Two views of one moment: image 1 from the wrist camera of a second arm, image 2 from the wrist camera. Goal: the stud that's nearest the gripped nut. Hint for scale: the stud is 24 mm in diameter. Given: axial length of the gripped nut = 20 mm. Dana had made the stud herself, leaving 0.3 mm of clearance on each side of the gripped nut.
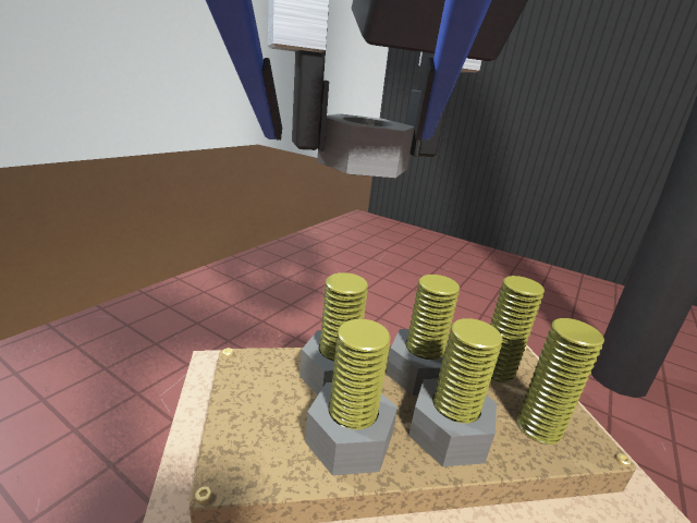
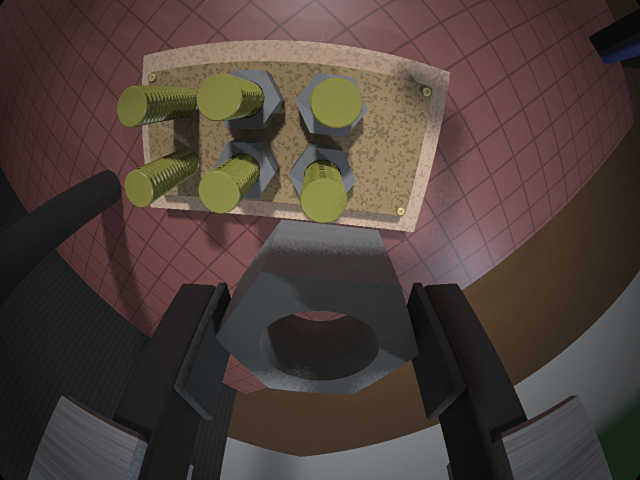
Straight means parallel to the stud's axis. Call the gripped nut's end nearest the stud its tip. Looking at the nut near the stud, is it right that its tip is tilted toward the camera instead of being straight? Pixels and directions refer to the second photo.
No
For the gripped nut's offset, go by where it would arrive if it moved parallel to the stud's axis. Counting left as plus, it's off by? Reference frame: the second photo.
1.5 mm
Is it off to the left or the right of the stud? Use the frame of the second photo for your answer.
left
